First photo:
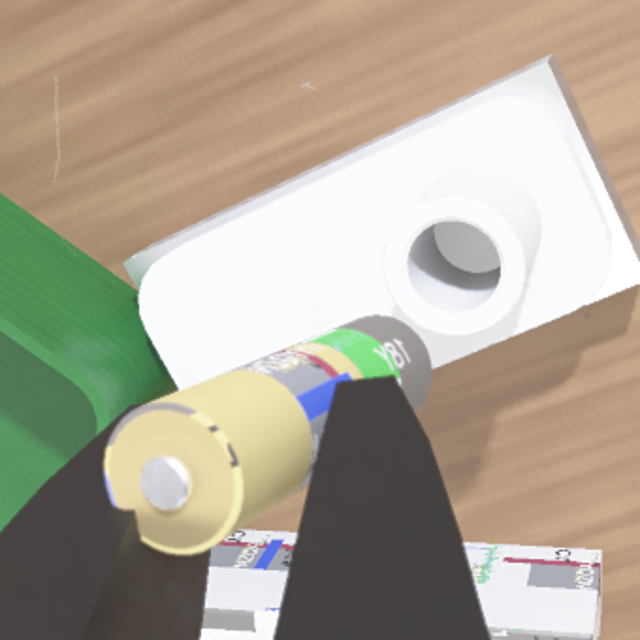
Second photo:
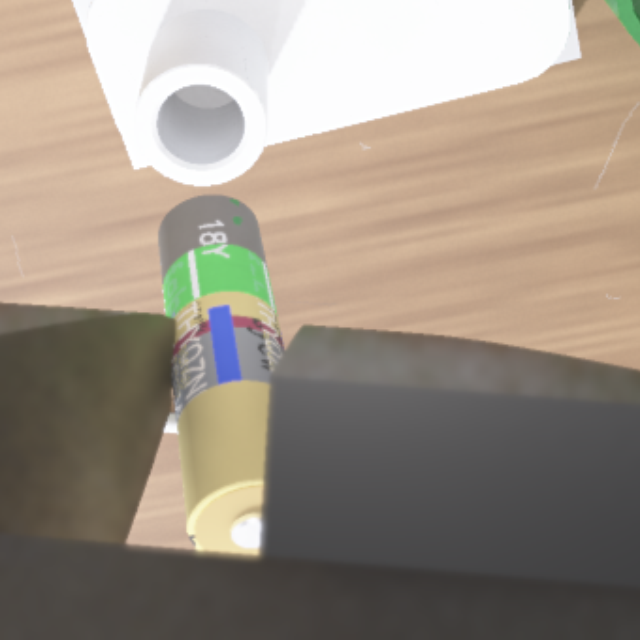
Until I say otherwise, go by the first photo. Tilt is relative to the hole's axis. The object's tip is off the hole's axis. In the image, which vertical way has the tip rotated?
Down
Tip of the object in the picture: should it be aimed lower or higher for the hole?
higher
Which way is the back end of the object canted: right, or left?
It's canted left.
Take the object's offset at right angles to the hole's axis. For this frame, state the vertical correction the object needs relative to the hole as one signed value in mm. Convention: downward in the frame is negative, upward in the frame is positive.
+2.5 mm
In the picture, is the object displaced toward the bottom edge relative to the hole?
Yes
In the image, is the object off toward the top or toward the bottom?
Bottom
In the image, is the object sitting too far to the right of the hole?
No
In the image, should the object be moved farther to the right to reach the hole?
Yes
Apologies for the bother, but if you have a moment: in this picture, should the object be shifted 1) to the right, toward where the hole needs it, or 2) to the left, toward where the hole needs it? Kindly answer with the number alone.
1
